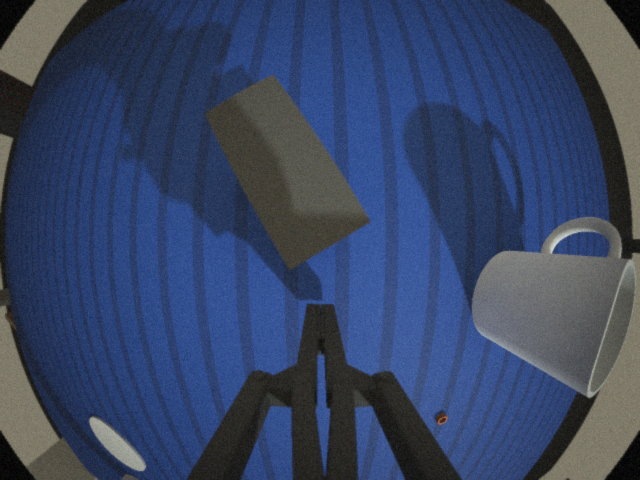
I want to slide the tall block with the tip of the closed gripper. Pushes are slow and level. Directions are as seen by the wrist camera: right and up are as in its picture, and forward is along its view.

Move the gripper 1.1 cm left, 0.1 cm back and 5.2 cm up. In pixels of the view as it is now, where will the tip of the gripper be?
(299, 220)

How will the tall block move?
It slides along with almost no turn.

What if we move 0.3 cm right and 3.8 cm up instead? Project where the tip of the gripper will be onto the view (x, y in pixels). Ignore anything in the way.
(326, 244)

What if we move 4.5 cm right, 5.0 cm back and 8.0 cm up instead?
(435, 141)

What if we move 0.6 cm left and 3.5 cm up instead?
(309, 249)
